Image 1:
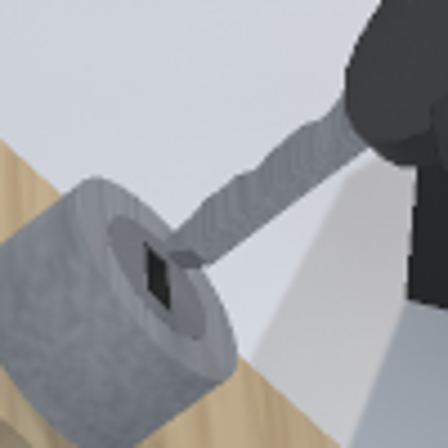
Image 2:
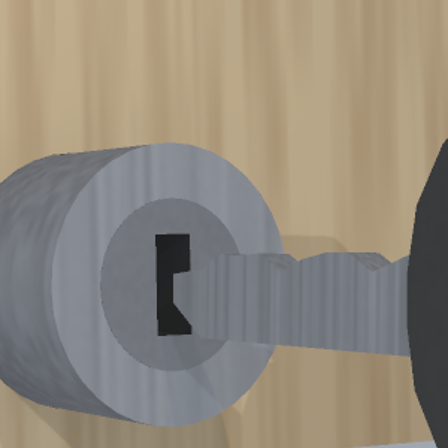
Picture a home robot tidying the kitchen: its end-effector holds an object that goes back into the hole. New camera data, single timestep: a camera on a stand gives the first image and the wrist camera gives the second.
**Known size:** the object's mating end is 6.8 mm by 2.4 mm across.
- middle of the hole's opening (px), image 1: (157, 277)
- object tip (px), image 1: (173, 255)
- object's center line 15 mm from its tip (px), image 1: (305, 155)
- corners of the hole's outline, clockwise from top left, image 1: (143, 241), (167, 263), (171, 313), (147, 291)
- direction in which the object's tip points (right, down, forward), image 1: [-0.70, 0.61, 0.36]
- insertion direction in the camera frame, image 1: [-0.71, 0.61, 0.36]
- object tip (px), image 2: (187, 288)
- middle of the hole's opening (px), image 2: (173, 284)
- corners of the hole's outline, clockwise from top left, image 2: (154, 234), (189, 233), (191, 334), (157, 336)
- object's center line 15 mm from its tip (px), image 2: (350, 294)
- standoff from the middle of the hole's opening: 3 mm
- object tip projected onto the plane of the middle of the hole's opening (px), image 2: (163, 287)
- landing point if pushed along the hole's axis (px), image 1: (150, 272)
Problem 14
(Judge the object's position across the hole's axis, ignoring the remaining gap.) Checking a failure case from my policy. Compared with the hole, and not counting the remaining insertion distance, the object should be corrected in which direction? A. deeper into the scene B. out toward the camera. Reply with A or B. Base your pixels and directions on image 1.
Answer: A
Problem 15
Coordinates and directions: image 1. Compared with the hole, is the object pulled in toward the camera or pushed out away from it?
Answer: Pulled in
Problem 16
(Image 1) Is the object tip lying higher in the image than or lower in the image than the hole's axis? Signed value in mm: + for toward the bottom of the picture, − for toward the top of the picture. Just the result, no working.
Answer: -1
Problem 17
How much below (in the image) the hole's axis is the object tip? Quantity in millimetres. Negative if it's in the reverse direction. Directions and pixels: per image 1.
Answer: -1
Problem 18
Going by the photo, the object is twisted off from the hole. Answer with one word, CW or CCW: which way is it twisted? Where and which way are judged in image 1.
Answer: CW
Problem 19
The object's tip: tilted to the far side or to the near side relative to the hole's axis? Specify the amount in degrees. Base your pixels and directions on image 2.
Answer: 0°
